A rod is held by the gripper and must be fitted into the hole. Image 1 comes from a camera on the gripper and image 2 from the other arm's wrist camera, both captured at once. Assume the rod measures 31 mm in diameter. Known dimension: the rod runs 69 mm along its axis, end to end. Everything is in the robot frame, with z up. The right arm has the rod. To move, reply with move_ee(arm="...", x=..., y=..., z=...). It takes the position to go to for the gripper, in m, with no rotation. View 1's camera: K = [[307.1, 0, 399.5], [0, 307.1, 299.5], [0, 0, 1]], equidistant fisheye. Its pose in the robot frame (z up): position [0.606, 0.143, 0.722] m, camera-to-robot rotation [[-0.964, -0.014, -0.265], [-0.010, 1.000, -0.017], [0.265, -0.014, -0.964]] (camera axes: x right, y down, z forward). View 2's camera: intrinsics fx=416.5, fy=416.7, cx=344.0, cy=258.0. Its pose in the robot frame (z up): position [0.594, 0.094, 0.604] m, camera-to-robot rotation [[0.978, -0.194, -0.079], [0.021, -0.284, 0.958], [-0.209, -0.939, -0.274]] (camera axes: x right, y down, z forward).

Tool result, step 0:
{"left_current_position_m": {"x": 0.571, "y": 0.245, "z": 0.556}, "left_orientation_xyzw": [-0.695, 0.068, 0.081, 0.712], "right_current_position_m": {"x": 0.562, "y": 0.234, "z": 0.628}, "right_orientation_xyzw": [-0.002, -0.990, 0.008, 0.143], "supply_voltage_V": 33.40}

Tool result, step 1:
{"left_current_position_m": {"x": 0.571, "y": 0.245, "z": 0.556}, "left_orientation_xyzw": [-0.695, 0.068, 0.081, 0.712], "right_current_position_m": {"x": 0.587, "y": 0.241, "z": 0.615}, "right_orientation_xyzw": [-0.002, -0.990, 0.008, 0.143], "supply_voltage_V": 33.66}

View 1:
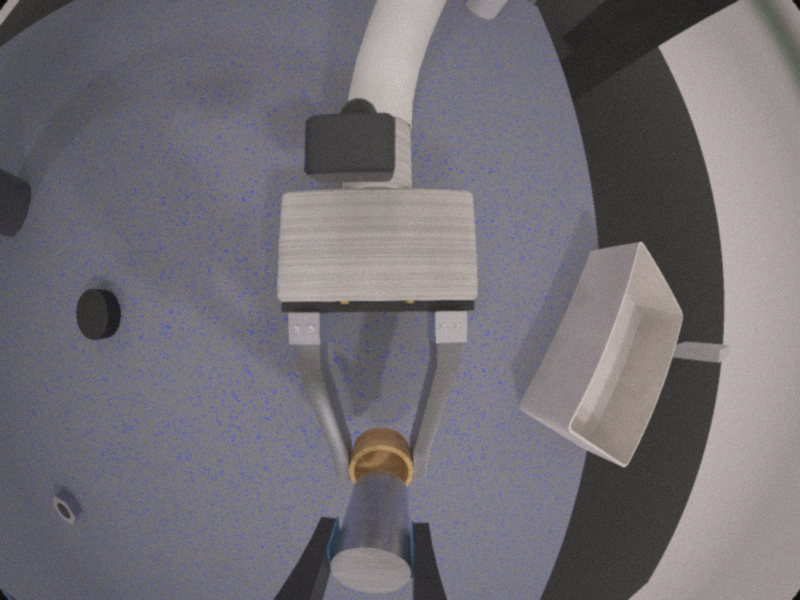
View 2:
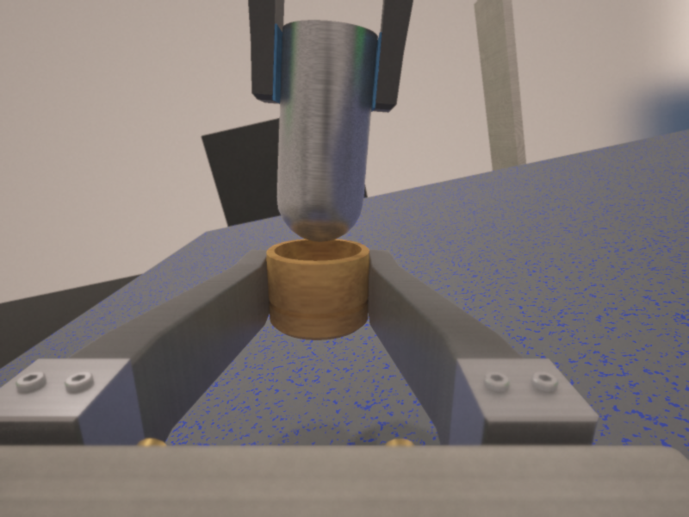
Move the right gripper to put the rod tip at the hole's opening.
move_ee(arm="right", x=0.587, y=0.235, z=0.613)
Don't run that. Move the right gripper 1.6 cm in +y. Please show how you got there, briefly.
Now at {"x": 0.587, "y": 0.241, "z": 0.615}
Move by {"x": 0.000, "y": 0.016, "z": 0.000}
x: 0.587 + 0.000 = 0.587
y: 0.241 + 0.016 = 0.257
z: 0.615 + 0.000 = 0.615
Answer: move_ee(arm="right", x=0.587, y=0.257, z=0.615)
